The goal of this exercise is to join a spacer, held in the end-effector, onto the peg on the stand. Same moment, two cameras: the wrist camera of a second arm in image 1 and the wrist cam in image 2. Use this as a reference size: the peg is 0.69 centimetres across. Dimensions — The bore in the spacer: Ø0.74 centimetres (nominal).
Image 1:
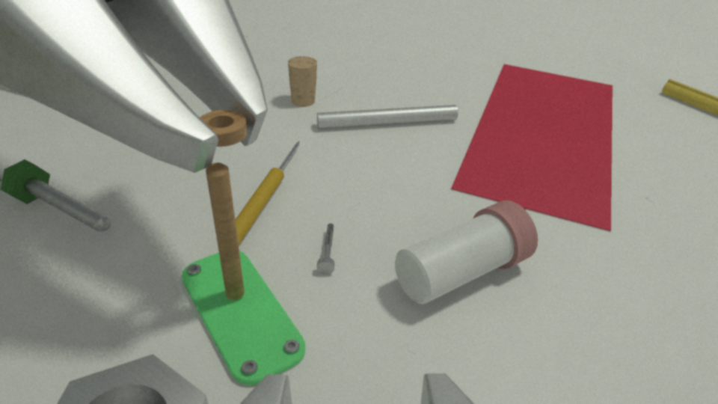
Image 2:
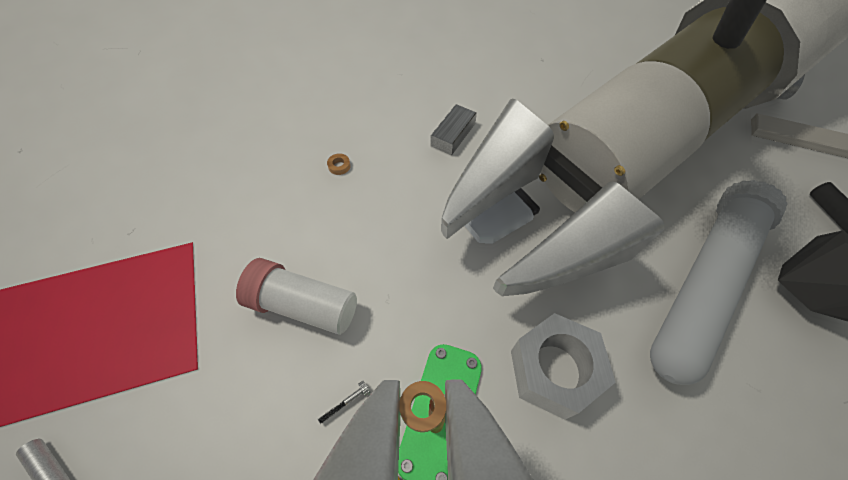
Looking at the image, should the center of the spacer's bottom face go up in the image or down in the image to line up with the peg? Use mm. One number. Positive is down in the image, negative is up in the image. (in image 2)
-2.5
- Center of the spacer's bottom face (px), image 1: x=223, y=134
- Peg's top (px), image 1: x=216, y=166
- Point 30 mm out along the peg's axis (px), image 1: x=203, y=75
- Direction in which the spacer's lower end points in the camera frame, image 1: [-0.05, 0.78, 0.63]
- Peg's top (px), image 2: x=439, y=403
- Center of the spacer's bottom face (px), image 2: x=422, y=407
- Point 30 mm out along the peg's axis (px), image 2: x=443, y=384
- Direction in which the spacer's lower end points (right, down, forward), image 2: [0.00, 0.50, 0.86]
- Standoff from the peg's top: 7.9 mm
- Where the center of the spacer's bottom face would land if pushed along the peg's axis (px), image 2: x=422, y=411
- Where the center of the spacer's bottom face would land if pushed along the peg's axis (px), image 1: x=225, y=156

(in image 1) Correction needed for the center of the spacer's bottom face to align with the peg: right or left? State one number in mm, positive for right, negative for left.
-3.2

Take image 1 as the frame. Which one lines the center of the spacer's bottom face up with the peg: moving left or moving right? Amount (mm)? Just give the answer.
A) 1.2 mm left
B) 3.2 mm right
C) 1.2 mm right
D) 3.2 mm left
D
